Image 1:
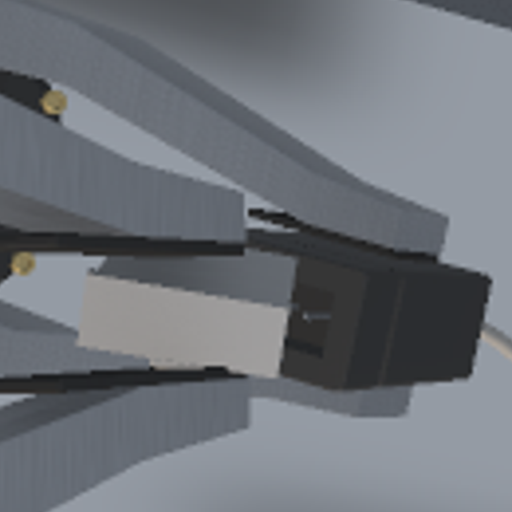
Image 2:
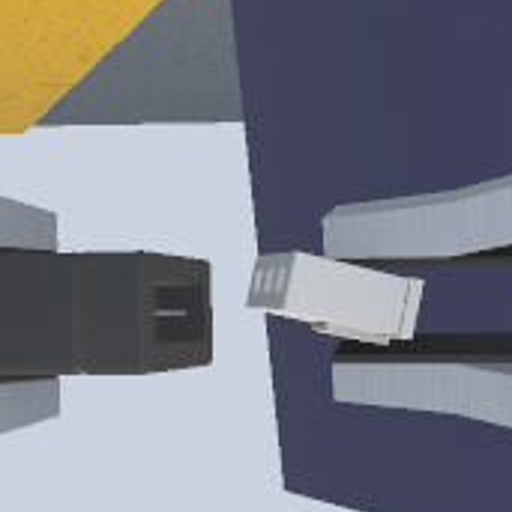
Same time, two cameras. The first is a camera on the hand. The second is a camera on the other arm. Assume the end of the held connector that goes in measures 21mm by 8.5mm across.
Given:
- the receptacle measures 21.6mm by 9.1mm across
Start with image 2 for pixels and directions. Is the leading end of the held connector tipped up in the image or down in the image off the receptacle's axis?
Up
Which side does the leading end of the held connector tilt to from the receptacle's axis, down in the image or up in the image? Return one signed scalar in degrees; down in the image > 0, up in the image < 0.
-13
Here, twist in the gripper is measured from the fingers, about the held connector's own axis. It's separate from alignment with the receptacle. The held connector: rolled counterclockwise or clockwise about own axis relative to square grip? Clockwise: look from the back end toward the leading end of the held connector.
Clockwise
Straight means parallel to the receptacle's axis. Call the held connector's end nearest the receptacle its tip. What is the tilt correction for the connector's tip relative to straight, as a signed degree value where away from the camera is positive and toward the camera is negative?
+32°
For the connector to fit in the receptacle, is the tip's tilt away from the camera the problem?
No
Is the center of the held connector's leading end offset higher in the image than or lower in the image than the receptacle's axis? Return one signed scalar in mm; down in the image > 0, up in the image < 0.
-5
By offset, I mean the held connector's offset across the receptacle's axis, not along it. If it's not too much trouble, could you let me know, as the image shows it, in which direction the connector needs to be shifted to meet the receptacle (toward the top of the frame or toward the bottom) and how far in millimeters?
Toward the bottom of the frame, 5 mm
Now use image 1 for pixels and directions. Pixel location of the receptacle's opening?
(262, 306)
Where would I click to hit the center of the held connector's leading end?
(209, 272)
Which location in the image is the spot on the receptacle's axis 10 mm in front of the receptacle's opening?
(217, 306)
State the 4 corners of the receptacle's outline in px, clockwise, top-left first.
(205, 256), (335, 292), (321, 358), (192, 319)
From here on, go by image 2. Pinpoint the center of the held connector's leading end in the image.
(268, 280)
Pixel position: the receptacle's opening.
(180, 312)
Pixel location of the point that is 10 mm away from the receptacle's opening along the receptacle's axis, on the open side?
(244, 311)
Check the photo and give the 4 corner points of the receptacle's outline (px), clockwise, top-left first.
(153, 280), (204, 284), (204, 340), (154, 344)
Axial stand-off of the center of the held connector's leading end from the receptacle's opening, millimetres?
14 mm
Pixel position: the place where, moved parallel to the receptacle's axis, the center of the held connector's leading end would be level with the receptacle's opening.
(181, 282)
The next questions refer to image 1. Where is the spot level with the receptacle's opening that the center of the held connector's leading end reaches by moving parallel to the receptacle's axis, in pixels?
(273, 274)
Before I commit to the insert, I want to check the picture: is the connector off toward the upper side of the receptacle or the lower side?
It's off toward the upper side in the picture.
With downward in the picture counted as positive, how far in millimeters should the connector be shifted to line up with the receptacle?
+4 mm
